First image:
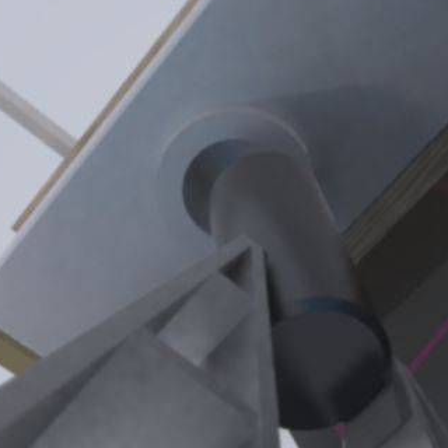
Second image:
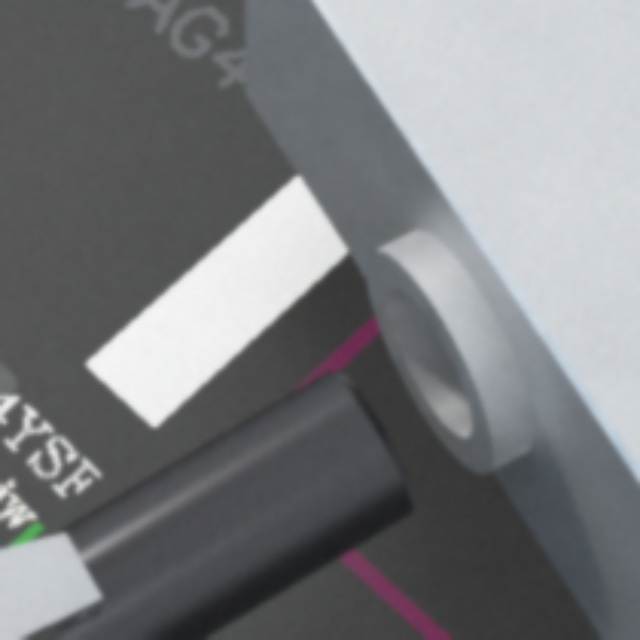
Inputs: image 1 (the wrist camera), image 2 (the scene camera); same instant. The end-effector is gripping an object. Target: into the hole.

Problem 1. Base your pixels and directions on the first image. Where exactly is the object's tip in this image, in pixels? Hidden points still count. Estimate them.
(264, 203)

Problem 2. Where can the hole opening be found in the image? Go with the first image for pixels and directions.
(236, 192)

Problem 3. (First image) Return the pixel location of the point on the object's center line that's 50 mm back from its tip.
(303, 335)

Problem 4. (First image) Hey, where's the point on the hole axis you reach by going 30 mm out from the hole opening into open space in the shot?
(232, 244)

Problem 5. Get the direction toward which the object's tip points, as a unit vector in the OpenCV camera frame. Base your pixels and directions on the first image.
[-0.15, -0.50, 0.85]

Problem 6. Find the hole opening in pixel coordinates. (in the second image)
(428, 362)

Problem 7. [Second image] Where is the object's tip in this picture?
(378, 436)

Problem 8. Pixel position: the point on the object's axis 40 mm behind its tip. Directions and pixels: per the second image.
(124, 589)

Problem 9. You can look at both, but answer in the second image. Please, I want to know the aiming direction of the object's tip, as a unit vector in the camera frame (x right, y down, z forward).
[0.86, -0.48, 0.18]

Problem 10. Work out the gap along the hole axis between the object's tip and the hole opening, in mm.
10.7 mm

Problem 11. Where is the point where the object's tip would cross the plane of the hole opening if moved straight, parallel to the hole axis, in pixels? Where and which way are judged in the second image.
(445, 401)

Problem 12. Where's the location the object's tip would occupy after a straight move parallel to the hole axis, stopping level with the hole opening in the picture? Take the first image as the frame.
(264, 187)

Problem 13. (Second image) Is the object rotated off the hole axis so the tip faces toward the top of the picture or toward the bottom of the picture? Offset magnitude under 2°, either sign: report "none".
up

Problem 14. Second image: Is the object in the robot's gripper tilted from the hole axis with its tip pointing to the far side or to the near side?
near side

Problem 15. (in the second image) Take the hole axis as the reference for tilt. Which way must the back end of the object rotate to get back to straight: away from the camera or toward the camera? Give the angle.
Toward the camera, 6°

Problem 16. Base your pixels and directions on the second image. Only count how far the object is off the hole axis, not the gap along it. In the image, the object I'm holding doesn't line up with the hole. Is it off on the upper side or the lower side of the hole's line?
lower

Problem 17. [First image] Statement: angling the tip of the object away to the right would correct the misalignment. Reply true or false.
true

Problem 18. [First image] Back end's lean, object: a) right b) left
a
